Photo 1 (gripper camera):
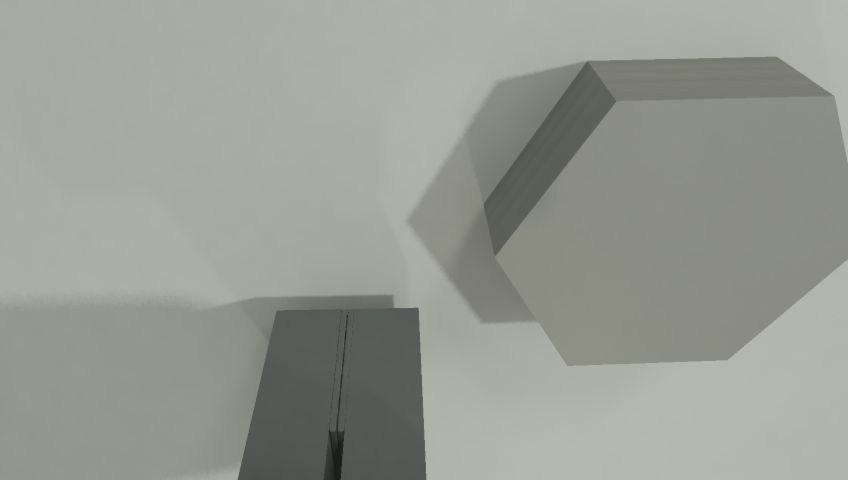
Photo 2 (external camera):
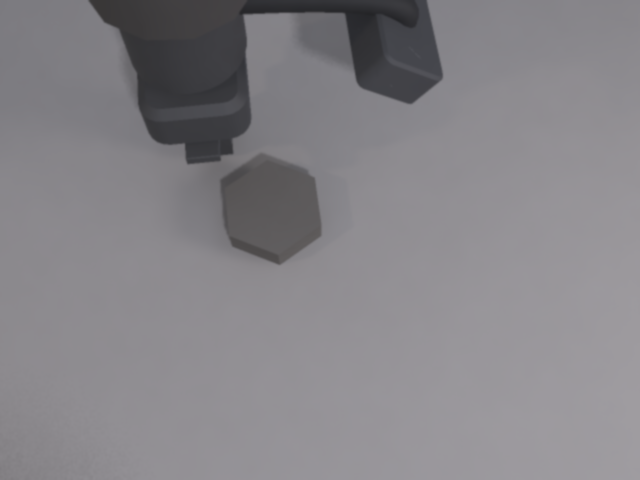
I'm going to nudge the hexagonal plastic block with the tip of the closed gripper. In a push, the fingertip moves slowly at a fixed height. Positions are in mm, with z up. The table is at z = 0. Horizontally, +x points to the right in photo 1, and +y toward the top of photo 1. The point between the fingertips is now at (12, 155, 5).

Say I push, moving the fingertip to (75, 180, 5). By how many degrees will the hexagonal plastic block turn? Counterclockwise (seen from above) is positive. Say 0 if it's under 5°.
25

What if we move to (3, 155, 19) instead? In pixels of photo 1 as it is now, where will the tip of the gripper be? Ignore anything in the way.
(299, 412)

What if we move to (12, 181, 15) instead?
(336, 282)
